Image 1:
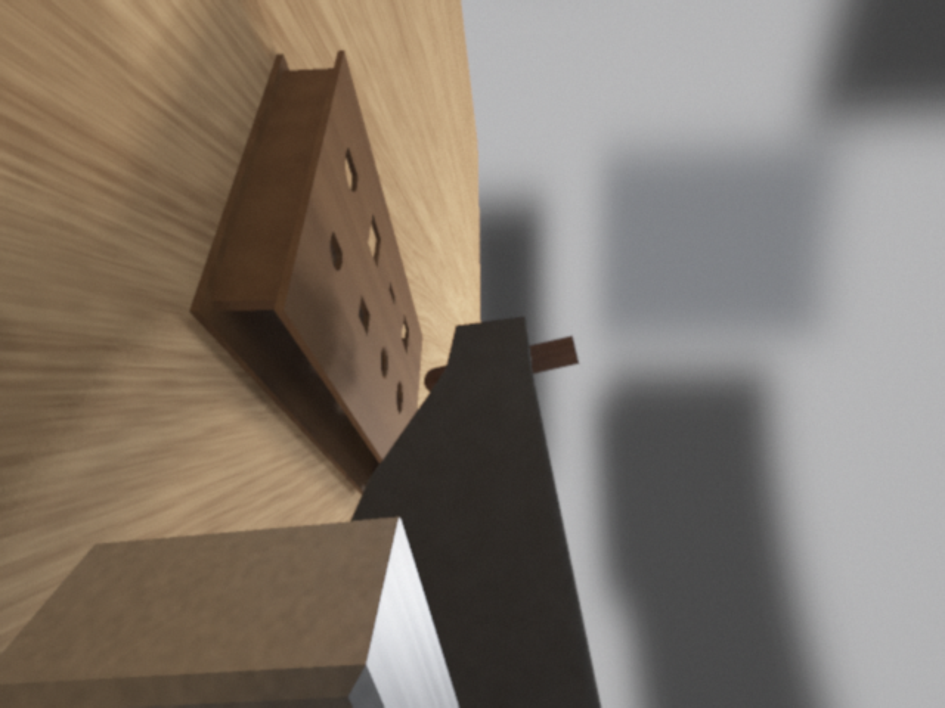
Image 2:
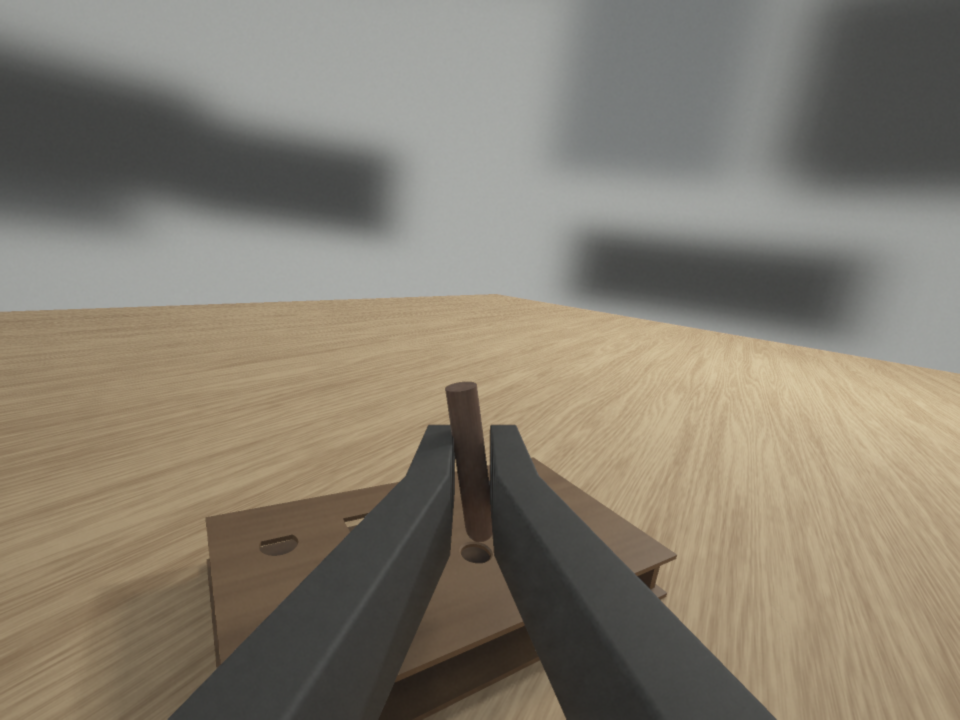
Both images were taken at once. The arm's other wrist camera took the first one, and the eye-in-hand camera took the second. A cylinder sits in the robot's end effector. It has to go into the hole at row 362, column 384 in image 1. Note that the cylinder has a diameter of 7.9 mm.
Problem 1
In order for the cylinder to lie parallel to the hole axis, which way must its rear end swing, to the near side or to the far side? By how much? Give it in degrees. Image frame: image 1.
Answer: 7° to the far side

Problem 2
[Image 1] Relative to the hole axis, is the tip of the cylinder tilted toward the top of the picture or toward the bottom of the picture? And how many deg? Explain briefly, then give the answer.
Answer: Tip at (424, 384)
30 mm back along its center line: (529, 360)
If it were straight, that would be at (532, 382)
The difference has a component of 22.6 px toward the top of the picture
At about 3.65 px/mm, that's 22.6 / 3.65 = 6.2 mm
Its rear end leans asin(6.2 / 30) = 12° that way, so its tip points toward the bottom of the picture
So: 12° down

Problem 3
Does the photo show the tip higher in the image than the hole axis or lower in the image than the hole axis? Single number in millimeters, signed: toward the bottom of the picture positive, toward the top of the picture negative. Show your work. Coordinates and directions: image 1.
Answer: Tip at (424, 384), hole at (384, 362)
Gap along the axis ≈ 14.1 mm
Pushed straight in, it lands at (375, 384)
Its miss has a component of 22.4 px toward the bottom of the picture
Scale that way ≈ 3.4 px/mm
Offset = 22.4 / 3.4 = 6.6 mm
So: 6.6

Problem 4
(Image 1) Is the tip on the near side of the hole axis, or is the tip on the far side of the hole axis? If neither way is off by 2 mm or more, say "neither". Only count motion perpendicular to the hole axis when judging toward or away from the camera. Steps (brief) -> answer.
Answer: Image 1: tip at (424, 384), hole at (384, 362)
Image 2: tip at (481, 539), hole at (475, 552)
Let g be the gap along the axis, d the offset away from image 1's camera, and s the offset downward in image 1
s ≈ 6.6 mm
In image 1 it looks 11.0 mm out along the axis: 0.97 g + 0.23 d = 11.0
In image 2 it looks 1.0 mm across the axis (right is positive): 0.42 d + 0.91 s = 1.0
Solving: g = 14.2 mm, d = -11.9 mm
So: near side
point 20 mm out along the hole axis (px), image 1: (449, 361)
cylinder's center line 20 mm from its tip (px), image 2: (472, 471)
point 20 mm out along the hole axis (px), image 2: (484, 492)
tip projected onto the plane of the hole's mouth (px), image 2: (475, 583)

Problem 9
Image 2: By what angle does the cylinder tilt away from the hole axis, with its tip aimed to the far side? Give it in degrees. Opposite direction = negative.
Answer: 2

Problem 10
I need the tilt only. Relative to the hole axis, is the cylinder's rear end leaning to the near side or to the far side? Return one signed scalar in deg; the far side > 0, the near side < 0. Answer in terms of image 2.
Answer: -2
